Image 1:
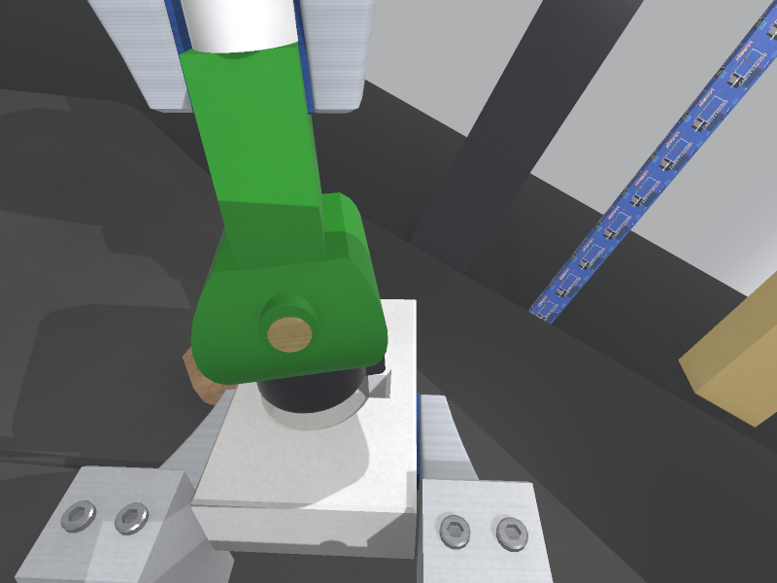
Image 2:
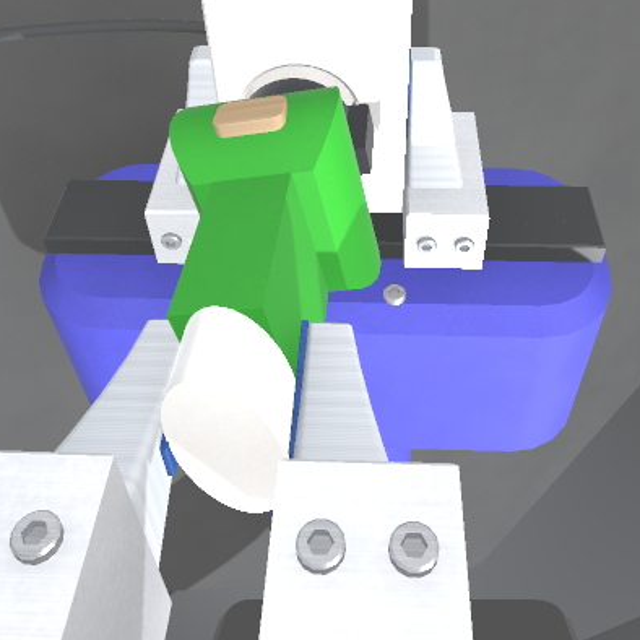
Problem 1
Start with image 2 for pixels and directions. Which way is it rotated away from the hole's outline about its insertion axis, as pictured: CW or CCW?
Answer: CCW
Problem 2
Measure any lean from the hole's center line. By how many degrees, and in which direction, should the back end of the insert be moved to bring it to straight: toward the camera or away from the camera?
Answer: 3°, away from the camera
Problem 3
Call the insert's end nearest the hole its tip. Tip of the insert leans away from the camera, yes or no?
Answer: Yes
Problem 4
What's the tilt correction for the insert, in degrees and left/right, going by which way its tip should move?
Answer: 3° left
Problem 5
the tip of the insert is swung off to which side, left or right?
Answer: right
